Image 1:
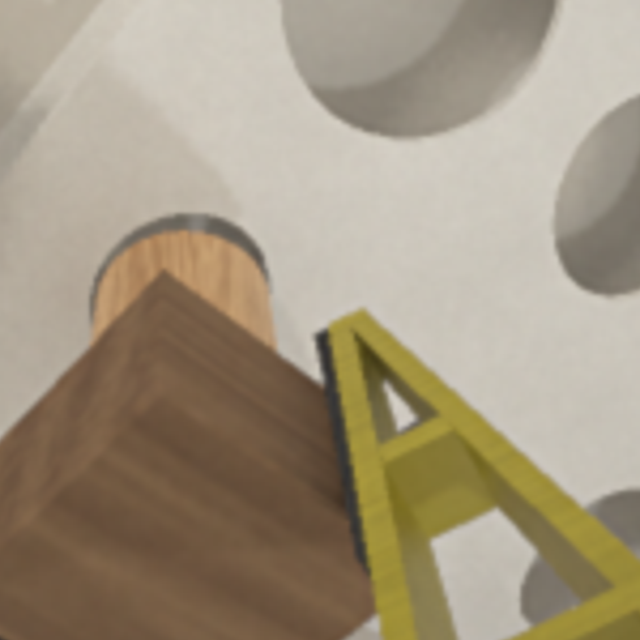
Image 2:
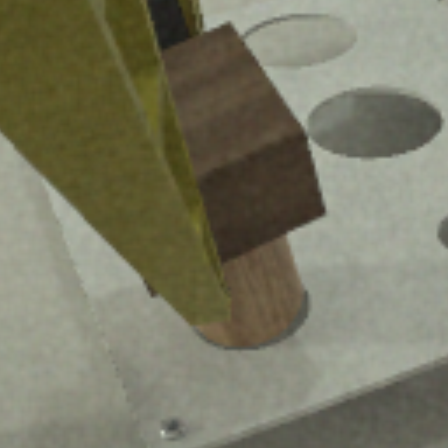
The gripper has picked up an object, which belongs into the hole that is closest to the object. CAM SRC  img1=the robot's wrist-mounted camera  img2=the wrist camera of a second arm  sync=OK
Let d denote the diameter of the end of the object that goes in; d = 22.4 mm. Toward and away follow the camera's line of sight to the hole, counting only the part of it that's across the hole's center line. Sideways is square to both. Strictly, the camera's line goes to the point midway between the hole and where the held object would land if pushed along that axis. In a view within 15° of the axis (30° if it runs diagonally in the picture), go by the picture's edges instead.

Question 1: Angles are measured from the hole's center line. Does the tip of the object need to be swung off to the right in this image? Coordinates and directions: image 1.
No.
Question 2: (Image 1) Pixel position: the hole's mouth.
[181, 299]
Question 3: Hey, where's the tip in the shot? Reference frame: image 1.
[183, 309]
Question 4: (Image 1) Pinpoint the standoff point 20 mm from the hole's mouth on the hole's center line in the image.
[224, 375]
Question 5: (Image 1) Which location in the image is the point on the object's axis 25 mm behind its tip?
[183, 422]
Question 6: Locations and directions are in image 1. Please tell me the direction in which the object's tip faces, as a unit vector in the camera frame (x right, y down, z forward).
[0.04, -0.35, 0.94]
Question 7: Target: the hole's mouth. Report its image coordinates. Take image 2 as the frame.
[249, 308]
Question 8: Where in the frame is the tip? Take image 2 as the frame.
[246, 299]
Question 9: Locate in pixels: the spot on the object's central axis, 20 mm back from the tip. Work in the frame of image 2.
[222, 236]
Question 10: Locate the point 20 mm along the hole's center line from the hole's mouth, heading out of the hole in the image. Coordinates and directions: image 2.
[235, 228]
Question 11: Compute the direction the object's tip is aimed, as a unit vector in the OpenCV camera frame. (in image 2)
[0.15, 0.57, 0.81]
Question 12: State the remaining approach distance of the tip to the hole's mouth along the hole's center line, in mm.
2.9 mm
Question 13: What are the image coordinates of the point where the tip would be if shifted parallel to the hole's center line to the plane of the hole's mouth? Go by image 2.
[248, 310]
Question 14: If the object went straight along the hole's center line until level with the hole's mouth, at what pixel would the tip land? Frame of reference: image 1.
[178, 300]
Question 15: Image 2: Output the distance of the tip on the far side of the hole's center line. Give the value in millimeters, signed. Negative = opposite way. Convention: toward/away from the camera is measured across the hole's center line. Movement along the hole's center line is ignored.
-0.4
